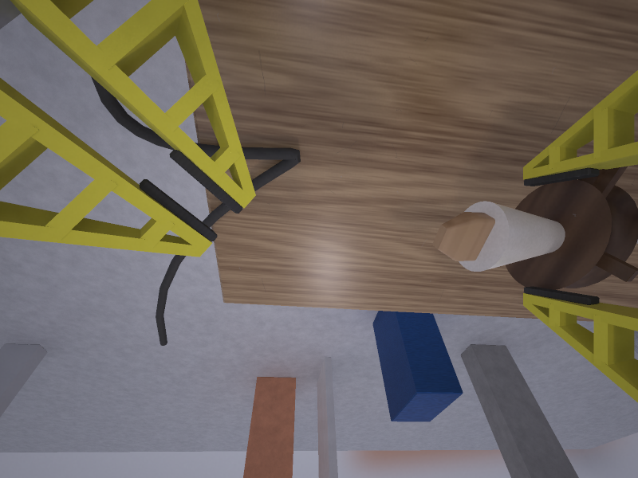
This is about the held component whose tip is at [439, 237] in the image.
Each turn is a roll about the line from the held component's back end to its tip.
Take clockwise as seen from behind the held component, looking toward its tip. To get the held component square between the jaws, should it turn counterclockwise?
No
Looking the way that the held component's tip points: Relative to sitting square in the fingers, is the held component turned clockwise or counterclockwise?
Counterclockwise
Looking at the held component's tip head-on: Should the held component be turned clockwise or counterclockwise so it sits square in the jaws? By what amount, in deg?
Counterclockwise, 31°
